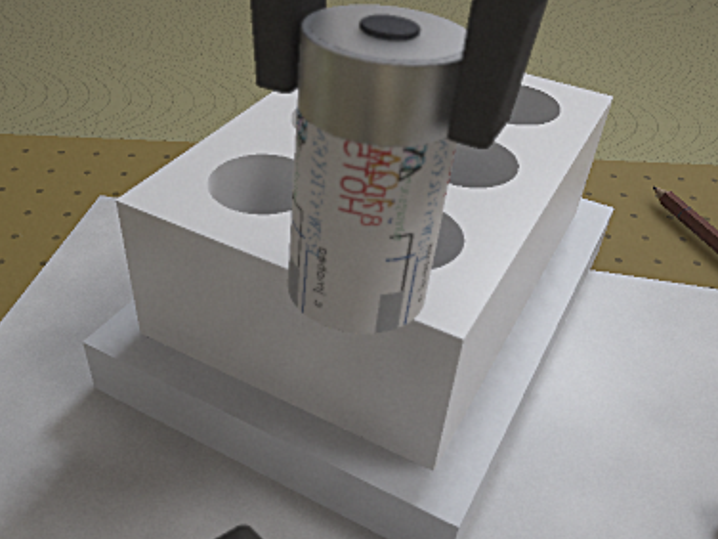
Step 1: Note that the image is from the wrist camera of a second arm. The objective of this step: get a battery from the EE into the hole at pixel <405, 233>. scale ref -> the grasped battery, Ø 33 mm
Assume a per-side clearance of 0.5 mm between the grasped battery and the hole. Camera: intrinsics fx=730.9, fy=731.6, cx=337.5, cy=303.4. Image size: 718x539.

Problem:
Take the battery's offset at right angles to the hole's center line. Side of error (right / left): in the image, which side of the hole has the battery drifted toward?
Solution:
Left

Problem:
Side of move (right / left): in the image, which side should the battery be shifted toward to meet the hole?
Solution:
Right

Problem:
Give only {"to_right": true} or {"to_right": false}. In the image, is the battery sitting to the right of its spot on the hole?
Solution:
{"to_right": false}

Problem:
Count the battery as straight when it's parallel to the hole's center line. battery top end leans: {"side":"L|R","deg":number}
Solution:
{"side":"R","deg":2}

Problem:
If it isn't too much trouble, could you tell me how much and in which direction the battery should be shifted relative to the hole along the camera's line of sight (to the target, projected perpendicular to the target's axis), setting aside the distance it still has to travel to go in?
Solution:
37 mm away from the camera

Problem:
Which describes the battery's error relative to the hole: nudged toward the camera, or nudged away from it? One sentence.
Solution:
It's nudged toward the camera.

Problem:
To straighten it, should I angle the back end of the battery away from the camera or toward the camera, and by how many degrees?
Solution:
Toward the camera, 4 degrees
